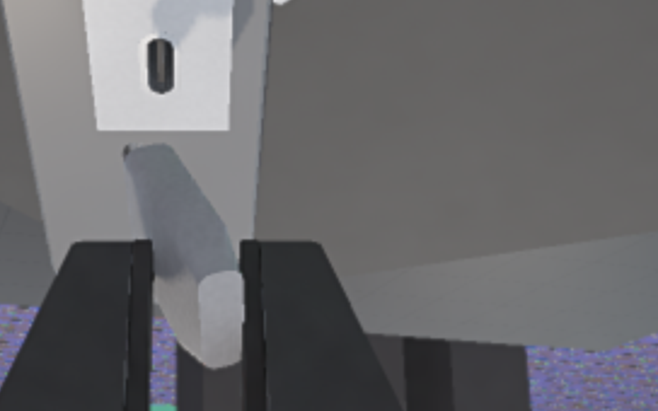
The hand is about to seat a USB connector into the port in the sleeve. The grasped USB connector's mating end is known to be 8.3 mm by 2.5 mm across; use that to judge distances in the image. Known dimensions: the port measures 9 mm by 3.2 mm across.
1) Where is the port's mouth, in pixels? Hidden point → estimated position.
(160, 66)
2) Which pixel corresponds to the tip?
(135, 174)
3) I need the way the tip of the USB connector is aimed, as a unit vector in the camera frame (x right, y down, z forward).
[-0.31, -0.54, 0.78]
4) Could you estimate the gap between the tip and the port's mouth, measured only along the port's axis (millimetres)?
13 mm
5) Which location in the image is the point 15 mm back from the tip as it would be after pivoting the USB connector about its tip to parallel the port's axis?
(130, 285)
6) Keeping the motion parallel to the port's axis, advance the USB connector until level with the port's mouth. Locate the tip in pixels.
(138, 88)
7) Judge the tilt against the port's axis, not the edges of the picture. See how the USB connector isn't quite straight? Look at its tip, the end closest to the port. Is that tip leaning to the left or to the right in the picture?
Left
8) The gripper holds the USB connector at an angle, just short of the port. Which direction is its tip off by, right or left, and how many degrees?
Left, 17 degrees
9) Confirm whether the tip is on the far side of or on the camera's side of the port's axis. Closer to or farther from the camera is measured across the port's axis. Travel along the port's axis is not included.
far side
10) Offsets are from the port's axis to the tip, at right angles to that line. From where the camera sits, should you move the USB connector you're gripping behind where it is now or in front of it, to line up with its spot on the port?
In front
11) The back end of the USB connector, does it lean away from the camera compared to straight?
No
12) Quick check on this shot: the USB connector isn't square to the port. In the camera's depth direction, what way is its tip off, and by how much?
Away from the camera, 24°
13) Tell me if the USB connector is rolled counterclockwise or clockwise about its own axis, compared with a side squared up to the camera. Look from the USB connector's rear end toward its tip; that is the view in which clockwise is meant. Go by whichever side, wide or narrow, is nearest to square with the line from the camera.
clockwise
